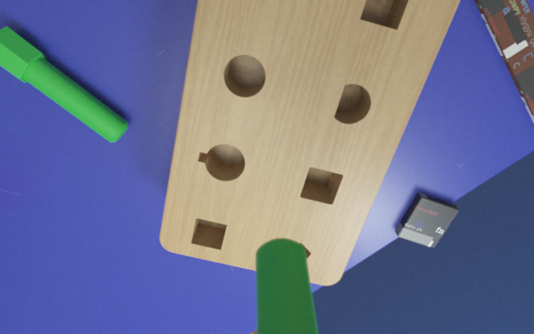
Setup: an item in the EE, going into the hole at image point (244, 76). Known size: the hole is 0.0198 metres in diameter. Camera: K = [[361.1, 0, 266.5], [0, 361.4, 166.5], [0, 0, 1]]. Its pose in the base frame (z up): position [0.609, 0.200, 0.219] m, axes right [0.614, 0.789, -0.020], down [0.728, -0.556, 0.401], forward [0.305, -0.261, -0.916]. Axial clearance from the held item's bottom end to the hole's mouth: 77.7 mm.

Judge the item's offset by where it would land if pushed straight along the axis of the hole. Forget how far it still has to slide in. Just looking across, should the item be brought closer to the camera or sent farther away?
closer

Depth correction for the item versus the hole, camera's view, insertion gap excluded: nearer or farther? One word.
nearer

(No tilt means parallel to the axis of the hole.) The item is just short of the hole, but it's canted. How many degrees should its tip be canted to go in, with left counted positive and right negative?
-5°

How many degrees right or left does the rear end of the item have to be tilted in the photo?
5° left.

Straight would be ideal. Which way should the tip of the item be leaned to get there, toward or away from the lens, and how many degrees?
Away from the lens, 15°

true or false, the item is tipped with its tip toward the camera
true

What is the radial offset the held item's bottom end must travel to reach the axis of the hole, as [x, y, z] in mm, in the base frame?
[-42.6, 12.5, 0.0]

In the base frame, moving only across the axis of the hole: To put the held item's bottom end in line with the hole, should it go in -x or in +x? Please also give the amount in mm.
42.6 mm -x

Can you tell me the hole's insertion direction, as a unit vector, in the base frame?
[0.00, 0.00, -1.00]

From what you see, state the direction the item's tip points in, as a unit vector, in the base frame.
[-0.25, 0.12, -0.96]

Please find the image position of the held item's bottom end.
[280, 250]

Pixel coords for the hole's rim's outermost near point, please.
[246, 54]

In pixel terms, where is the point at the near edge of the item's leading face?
[283, 237]

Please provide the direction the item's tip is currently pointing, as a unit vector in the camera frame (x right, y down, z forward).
[-0.04, -0.63, 0.78]

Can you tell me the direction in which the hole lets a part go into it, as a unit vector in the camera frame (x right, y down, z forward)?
[0.02, -0.40, 0.92]

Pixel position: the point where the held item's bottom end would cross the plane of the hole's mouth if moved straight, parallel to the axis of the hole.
[278, 158]

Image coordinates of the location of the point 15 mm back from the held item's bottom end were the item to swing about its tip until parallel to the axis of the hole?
[280, 282]

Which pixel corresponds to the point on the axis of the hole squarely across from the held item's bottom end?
[222, 125]
